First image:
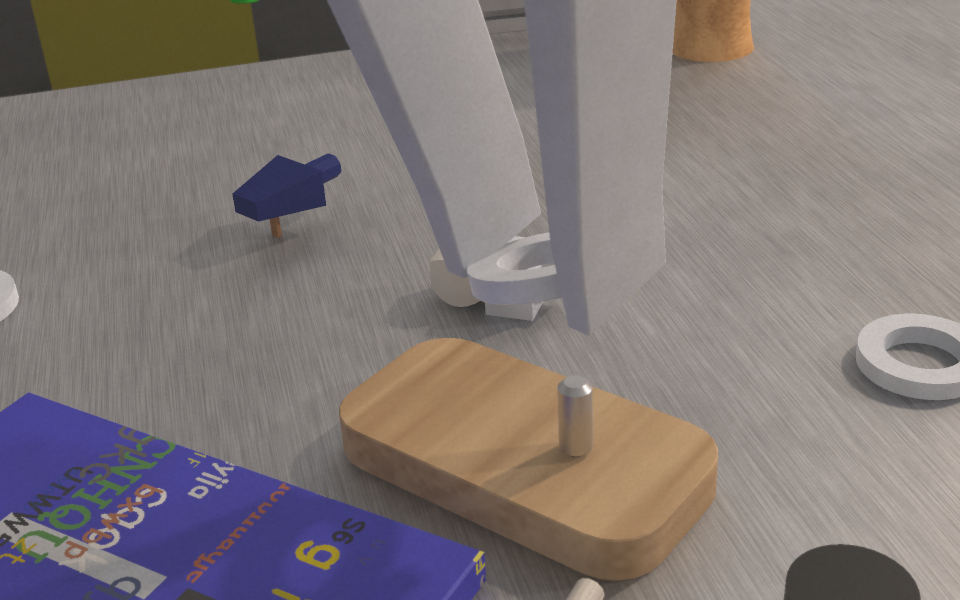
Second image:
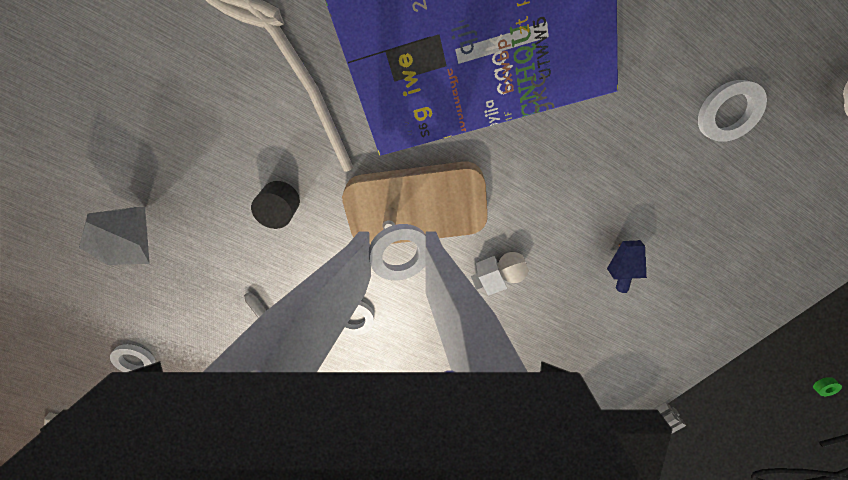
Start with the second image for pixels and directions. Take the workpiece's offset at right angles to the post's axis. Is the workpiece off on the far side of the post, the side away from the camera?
No
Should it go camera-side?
No.
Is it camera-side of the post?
Yes.
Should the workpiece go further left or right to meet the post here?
left
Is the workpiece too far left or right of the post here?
right
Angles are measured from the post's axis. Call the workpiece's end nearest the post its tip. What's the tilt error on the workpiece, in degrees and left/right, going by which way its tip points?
16.5° left
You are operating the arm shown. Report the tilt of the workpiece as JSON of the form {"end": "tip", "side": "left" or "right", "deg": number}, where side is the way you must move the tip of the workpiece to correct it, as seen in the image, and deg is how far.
{"end": "tip", "side": "right", "deg": 16.5}
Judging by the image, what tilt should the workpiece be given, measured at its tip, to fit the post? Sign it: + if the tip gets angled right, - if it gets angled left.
16.5°
